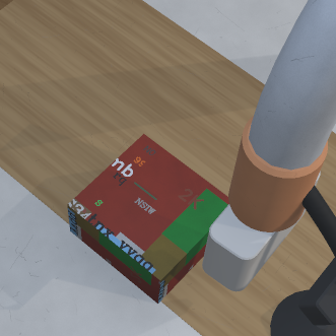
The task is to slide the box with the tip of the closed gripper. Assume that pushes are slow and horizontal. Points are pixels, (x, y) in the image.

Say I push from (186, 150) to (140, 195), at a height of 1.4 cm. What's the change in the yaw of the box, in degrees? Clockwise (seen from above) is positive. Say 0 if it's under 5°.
-21
